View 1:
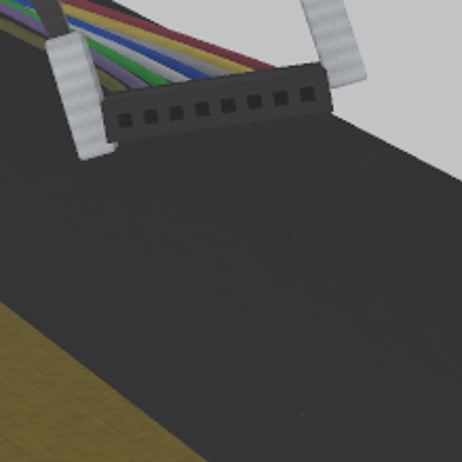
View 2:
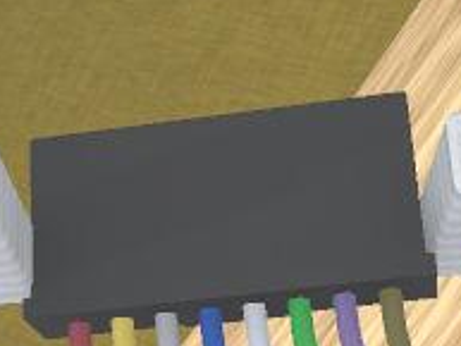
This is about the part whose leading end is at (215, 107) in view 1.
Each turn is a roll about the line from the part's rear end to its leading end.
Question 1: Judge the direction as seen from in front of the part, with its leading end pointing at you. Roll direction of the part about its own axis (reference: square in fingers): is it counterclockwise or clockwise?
clockwise
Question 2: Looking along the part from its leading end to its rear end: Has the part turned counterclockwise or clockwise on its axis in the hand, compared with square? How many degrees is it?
8° clockwise
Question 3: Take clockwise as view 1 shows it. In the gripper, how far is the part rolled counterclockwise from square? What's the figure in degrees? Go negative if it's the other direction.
-8
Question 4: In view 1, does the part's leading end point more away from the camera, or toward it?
toward
